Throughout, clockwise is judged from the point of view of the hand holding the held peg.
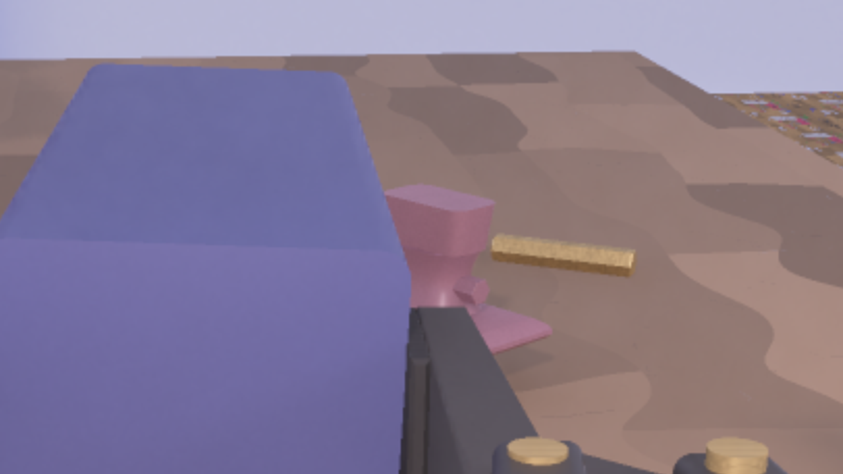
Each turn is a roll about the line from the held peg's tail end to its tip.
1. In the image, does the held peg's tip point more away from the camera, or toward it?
Away

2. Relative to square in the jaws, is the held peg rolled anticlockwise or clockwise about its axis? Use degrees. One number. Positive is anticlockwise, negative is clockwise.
-2.2
